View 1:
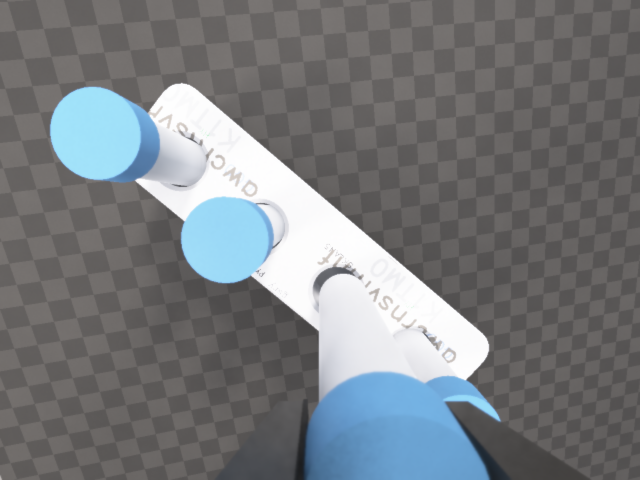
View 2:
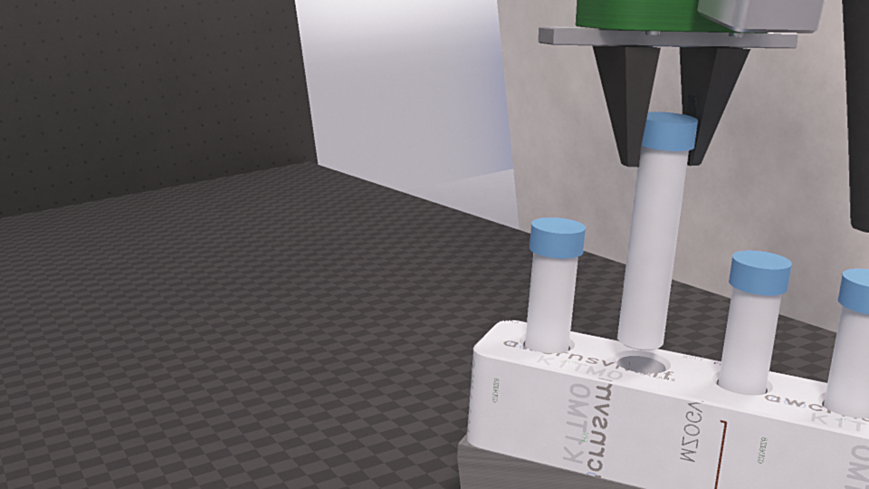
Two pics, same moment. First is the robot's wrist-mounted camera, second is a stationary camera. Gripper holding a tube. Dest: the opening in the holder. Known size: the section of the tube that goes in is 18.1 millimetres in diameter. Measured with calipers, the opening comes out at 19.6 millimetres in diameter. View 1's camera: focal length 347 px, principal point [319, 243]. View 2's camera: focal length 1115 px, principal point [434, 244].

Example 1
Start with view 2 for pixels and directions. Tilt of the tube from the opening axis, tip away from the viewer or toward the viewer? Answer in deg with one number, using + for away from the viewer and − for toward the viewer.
0
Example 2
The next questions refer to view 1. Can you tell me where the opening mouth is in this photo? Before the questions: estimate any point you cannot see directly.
[336, 291]
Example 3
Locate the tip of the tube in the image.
[343, 297]
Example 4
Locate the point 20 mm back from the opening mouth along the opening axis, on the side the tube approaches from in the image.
[339, 305]
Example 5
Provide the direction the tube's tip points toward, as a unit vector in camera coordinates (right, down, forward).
[0.00, -0.11, 0.99]
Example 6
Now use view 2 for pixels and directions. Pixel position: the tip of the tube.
[640, 342]
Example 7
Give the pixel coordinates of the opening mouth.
[641, 361]
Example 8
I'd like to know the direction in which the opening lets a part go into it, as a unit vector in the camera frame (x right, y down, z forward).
[-0.06, 0.95, 0.31]
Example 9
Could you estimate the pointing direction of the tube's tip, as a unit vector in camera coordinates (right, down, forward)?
[-0.06, 0.95, 0.31]
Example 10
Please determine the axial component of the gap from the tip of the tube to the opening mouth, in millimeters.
8.6 mm
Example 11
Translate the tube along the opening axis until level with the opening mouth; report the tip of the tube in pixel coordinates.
[637, 362]
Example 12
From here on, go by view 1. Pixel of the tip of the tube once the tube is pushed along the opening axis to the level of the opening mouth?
[341, 291]
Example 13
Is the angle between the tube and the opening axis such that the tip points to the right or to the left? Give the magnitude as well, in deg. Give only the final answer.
0°
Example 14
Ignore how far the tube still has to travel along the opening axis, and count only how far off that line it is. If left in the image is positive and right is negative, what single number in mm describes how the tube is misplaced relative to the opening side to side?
-2.0 mm
